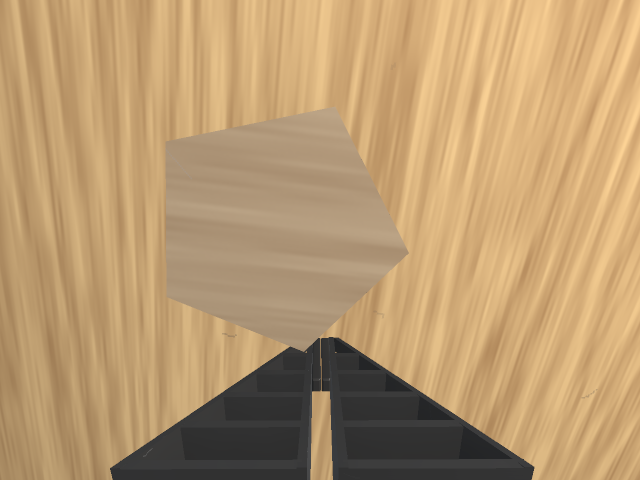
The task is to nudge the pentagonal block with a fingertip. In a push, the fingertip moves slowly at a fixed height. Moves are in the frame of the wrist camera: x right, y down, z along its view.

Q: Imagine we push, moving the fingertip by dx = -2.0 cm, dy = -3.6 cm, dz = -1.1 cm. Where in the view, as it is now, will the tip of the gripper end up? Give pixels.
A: (252, 232)

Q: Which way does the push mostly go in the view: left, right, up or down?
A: up

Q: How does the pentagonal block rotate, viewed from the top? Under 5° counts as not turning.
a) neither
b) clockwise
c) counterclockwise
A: b

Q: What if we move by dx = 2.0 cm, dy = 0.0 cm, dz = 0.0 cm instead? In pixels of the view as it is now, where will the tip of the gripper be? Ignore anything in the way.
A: (380, 342)
